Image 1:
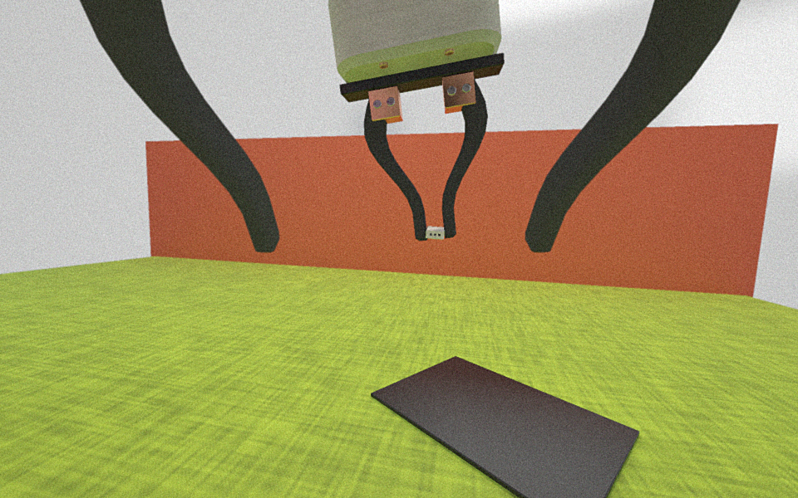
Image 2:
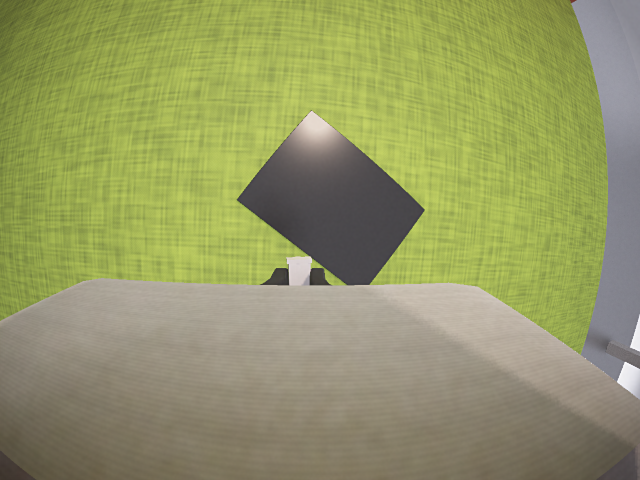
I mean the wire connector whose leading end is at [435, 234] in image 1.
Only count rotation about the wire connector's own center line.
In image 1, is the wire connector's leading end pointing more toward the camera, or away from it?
toward

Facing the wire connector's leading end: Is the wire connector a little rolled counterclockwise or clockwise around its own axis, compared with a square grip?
clockwise

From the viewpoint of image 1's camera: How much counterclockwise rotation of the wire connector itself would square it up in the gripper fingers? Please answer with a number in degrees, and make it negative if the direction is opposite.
11

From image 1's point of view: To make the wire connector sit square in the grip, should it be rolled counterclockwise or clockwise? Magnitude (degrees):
counterclockwise, 11°
